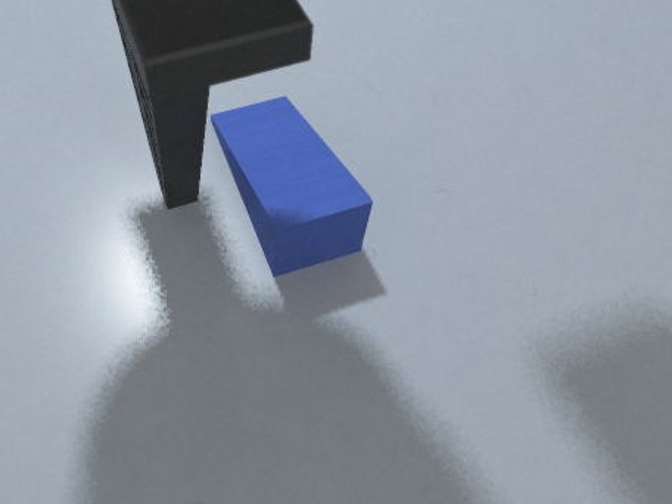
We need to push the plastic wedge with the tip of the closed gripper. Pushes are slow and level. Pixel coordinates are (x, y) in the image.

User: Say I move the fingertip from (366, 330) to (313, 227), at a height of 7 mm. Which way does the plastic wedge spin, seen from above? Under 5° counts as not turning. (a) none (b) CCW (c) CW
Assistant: a
